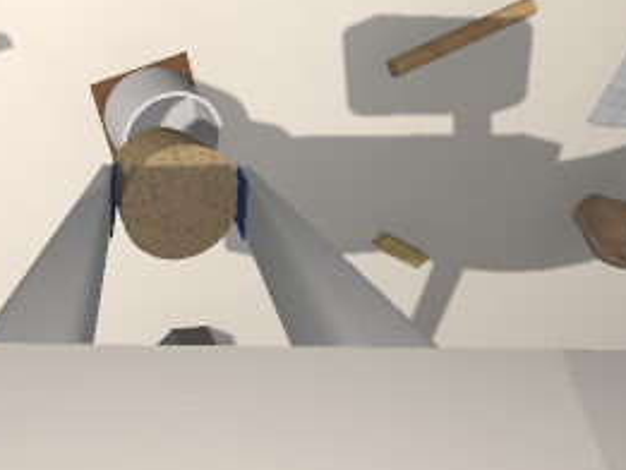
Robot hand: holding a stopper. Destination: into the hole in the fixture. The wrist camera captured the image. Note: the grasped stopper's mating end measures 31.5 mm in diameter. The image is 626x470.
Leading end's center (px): (157, 172)
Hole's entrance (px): (173, 142)
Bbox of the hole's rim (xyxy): [126, 96, 218, 185]
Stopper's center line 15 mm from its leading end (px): (171, 191)
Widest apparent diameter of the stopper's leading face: 95 px
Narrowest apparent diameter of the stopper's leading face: 86 px
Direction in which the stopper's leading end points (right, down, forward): [-0.27, -0.35, 0.90]
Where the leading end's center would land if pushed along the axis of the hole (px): (141, 148)
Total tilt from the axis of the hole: 5°
